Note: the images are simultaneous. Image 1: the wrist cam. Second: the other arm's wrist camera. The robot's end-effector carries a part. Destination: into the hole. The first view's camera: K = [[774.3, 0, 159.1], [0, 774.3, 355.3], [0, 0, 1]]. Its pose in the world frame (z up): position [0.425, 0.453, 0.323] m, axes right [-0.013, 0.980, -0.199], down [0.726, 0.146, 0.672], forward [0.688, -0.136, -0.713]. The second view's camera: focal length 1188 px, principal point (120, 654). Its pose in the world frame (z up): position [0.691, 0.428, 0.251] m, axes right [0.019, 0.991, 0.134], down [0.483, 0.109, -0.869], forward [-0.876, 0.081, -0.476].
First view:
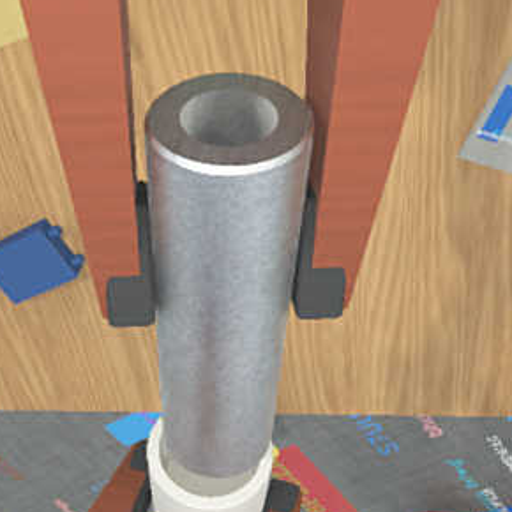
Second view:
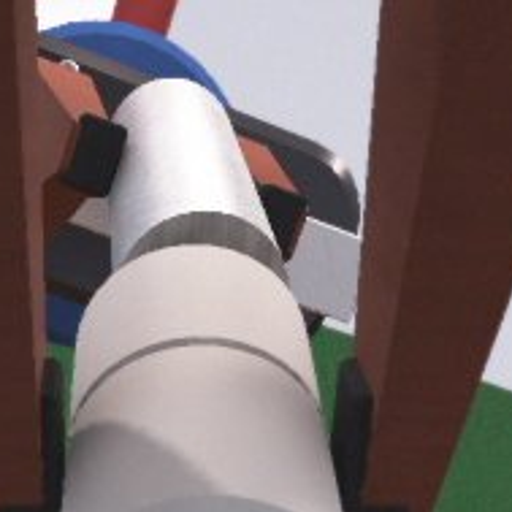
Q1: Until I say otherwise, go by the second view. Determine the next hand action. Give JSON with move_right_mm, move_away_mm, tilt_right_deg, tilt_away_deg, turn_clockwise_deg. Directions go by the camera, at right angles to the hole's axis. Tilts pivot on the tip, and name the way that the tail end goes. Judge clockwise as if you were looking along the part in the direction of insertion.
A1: {"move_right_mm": -1.6, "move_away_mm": 0.8, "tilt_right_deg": 3, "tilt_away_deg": -6, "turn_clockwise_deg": 0}
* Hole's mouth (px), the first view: (210, 448)
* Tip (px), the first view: (217, 430)
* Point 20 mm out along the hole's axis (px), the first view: (211, 404)
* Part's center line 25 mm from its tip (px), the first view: (219, 351)
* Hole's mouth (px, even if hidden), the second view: (191, 353)
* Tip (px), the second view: (201, 300)
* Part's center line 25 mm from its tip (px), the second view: (187, 234)
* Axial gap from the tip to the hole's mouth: 11 mm
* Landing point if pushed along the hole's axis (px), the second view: (204, 346)
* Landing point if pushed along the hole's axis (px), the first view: (215, 454)
